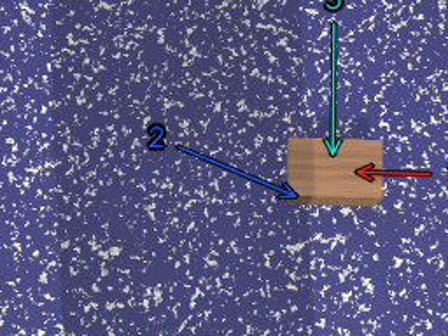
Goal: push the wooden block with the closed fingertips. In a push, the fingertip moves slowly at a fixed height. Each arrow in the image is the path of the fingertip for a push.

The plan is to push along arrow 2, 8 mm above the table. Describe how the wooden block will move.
It slides, and turns counterclockwise by about 20° (seen from above).

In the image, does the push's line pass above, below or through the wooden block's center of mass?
Below it

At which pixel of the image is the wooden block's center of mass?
(332, 172)

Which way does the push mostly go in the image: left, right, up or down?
right
